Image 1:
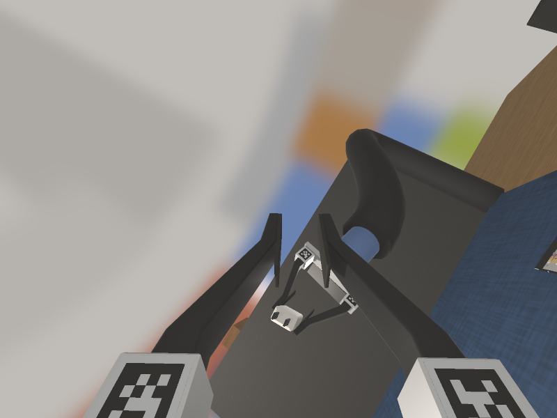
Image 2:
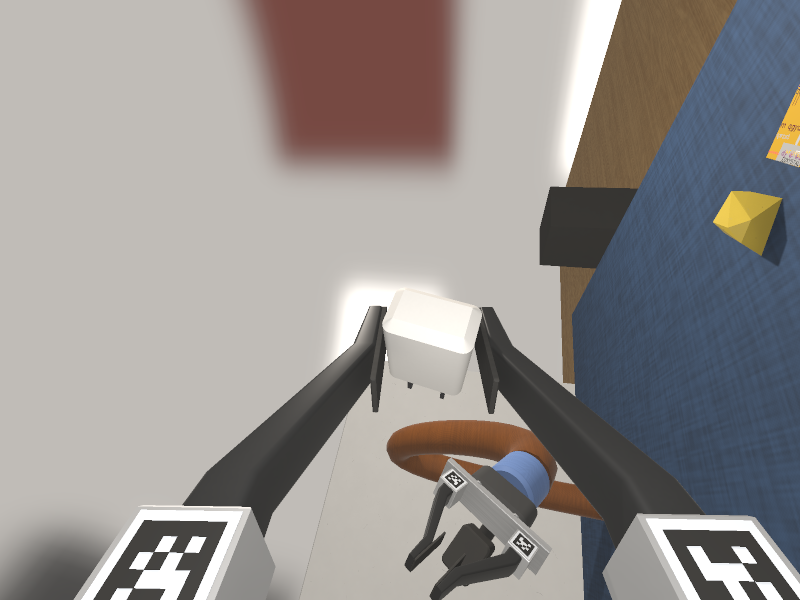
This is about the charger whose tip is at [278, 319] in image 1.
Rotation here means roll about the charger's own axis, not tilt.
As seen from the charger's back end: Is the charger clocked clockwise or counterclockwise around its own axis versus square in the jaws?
Clockwise

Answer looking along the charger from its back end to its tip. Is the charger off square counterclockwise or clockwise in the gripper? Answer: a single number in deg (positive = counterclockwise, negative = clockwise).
-18

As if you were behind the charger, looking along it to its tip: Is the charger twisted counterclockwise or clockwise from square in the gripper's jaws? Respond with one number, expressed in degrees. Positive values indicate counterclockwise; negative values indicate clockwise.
-18

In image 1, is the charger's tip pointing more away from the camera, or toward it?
Toward

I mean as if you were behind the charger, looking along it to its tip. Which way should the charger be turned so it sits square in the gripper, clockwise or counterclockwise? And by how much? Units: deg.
Counterclockwise, 18 degrees
